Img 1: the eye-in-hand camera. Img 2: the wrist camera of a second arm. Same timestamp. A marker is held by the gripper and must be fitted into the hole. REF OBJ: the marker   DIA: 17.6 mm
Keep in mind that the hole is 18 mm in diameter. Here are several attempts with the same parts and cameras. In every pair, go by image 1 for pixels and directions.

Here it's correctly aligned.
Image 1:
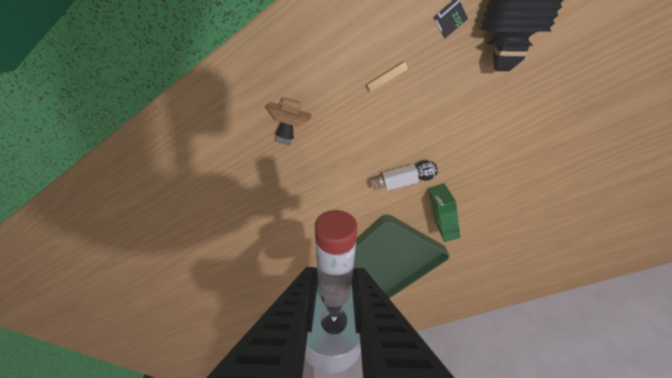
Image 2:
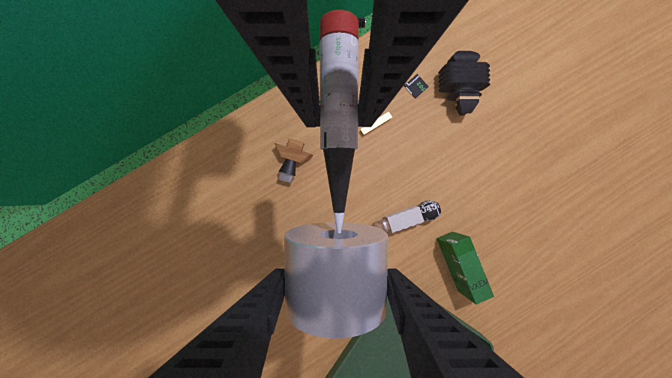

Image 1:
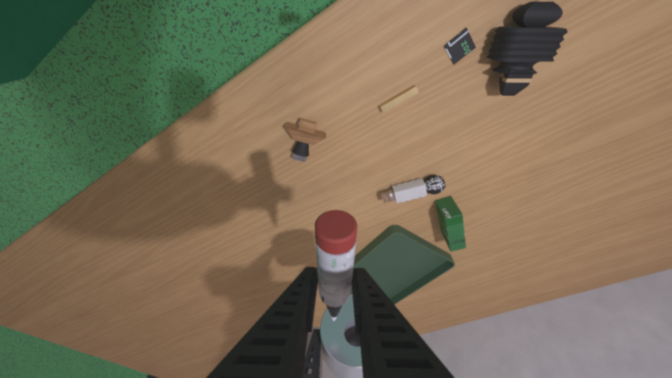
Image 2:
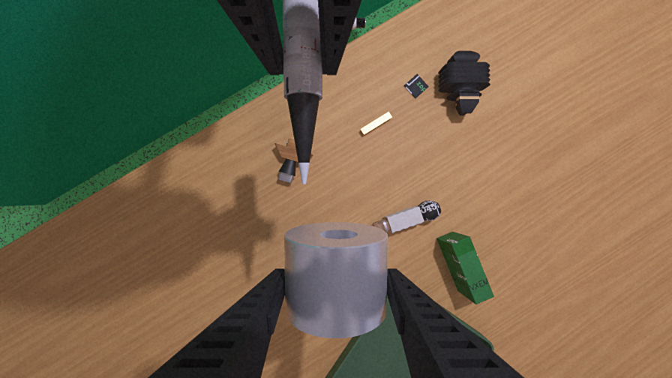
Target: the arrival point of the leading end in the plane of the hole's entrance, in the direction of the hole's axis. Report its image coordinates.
(333, 332)
